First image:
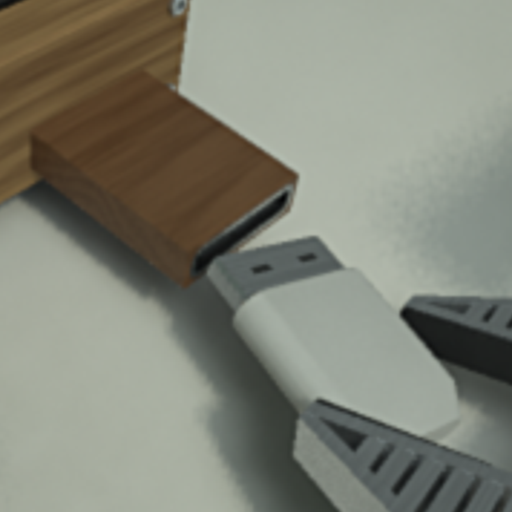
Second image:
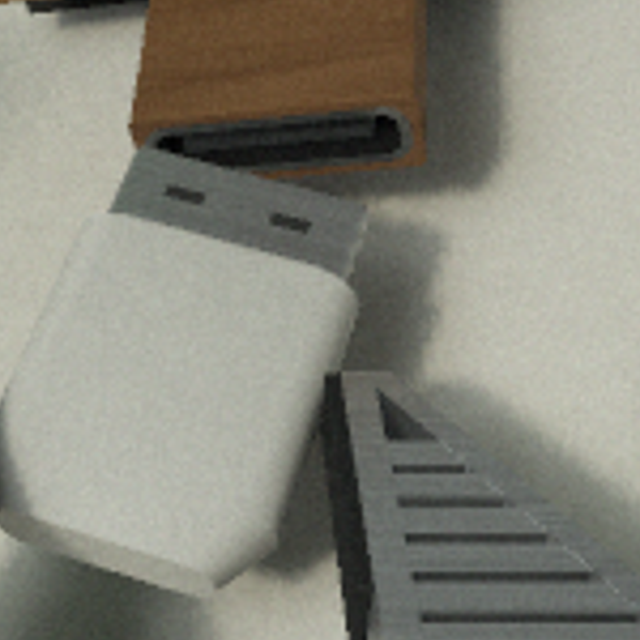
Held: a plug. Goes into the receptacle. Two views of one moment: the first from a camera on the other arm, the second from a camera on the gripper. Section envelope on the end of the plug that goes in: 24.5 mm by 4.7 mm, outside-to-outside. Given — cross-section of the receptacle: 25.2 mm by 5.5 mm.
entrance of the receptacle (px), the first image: [243, 229]
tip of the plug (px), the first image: [264, 254]
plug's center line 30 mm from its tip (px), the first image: [370, 385]
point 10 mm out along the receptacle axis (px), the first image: [287, 262]
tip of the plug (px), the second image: [250, 187]
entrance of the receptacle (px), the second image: [277, 144]
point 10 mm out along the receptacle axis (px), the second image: [271, 216]
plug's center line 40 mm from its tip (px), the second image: [112, 530]
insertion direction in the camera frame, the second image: [0.11, -0.79, 0.60]
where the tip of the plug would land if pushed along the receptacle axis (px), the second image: [255, 142]
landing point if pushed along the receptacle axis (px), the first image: [236, 233]
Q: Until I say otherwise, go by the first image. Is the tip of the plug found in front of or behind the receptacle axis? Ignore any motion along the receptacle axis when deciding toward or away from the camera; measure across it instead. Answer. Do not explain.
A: in front
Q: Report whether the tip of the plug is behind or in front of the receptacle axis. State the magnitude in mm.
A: in front, 2 mm
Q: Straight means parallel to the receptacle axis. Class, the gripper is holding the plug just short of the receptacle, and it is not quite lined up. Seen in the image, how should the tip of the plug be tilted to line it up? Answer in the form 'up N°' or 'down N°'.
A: down 13°
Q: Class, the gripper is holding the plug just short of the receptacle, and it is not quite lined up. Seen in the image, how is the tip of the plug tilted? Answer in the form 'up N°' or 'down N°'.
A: up 13°
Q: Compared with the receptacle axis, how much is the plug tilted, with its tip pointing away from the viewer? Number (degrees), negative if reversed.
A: 8
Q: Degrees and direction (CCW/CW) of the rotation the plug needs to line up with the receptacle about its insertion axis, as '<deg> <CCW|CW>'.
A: 13 CCW
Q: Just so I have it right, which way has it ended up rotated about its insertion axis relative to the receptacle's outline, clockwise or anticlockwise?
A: Clockwise
